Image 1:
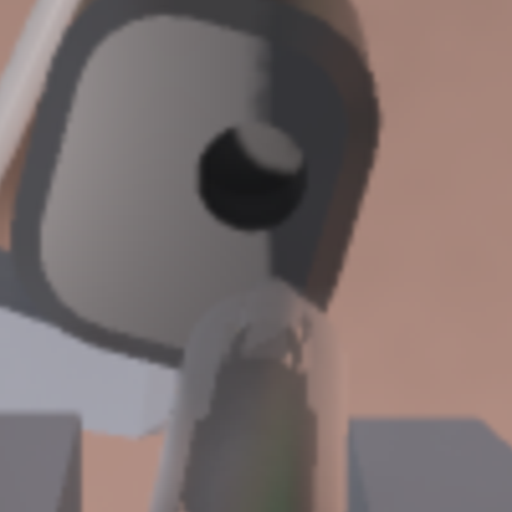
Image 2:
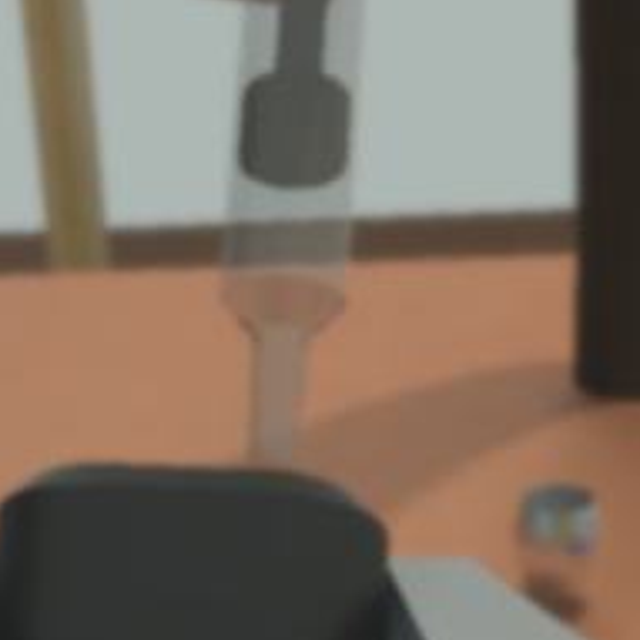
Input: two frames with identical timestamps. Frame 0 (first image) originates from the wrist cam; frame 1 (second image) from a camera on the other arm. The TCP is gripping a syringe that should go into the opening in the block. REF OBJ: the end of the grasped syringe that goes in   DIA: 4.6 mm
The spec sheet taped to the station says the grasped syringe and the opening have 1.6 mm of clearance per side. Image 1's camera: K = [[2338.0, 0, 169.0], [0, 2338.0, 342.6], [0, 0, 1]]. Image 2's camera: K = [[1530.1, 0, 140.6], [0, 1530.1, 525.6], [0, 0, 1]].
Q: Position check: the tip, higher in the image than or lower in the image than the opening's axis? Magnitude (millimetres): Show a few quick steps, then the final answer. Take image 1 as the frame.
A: Tip at (272, 304), opening at (251, 178)
Gap along the axis ≈ 6.3 mm
Pushed straight in, it lands at (272, 280)
Its miss has a component of 102.2 px toward the bottom of the picture
Scale that way ≈ 13.66 px/mm
Offset = 102.2 / 13.66 = 7.5 mm
Answer: lower, 7.5 mm
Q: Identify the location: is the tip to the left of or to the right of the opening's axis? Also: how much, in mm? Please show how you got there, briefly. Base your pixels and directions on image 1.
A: Tip at (272, 304), opening at (251, 178)
Gap along the axis ≈ 6.3 mm
Pushed straight in, it lands at (272, 280)
Its miss has a component of 22.2 px to the right
Scale that way ≈ 14.08 px/mm
Offset = 22.2 / 14.08 = 1.6 mm
Answer: right, 1.6 mm
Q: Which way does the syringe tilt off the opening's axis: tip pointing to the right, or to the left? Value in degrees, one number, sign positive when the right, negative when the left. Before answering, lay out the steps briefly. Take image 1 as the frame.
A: Tip at (272, 304)
30 mm back along its center line: (254, 450)
If it were straight, that would be at (273, 450)
The difference has a component of 19.2 px to the left
At about 17.65 px/mm, that's 19.2 / 17.65 = 1.1 mm
Its rear end leans asin(1.1 / 30) = 2° that way, so its tip points to the right
Answer: +2
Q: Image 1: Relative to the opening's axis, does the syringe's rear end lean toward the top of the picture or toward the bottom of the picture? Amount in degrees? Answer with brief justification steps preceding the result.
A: Tip at (272, 304)
30 mm back along its center line: (254, 450)
If it were straight, that would be at (273, 450)
The difference has a component of 0.2 px toward the bottom of the picture
At about 16.64 px/mm, that's 0.2 / 16.64 = 0.0 mm
Its rear end leans asin(0.0 / 30) = 0° that way
Answer: 0°
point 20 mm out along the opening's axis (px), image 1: (249, 249)
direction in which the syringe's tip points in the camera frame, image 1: [0.08, -0.29, 0.95]
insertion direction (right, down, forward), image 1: [0.04, -0.29, 0.96]
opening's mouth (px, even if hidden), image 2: (174, 527)
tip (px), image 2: (270, 468)
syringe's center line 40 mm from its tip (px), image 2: (301, 27)
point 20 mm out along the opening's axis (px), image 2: (193, 289)
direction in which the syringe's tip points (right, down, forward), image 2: [-0.09, 0.96, -0.27]
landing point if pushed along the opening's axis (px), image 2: (265, 545)
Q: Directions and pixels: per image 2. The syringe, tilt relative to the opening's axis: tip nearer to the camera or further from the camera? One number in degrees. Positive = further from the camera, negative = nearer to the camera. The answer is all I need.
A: +2
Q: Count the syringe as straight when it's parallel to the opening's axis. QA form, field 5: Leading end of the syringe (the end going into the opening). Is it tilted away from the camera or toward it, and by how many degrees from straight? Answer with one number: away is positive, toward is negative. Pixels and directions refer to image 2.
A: 2°
